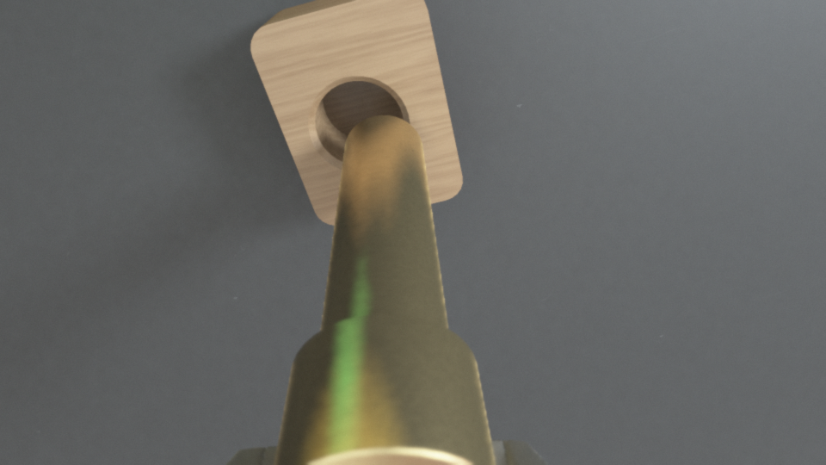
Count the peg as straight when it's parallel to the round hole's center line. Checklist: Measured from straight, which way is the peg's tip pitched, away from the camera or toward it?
The tip is pitched 5° toward the camera.
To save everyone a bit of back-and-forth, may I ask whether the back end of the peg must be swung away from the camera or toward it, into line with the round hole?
Toward
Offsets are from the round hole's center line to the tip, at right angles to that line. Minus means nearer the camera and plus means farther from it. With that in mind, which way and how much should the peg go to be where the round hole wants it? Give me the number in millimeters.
-6 mm
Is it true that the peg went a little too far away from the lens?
Yes
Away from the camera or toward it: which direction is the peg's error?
Away from the camera.
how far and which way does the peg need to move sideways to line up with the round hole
8 mm left
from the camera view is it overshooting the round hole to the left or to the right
to the right
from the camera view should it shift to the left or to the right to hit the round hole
to the left
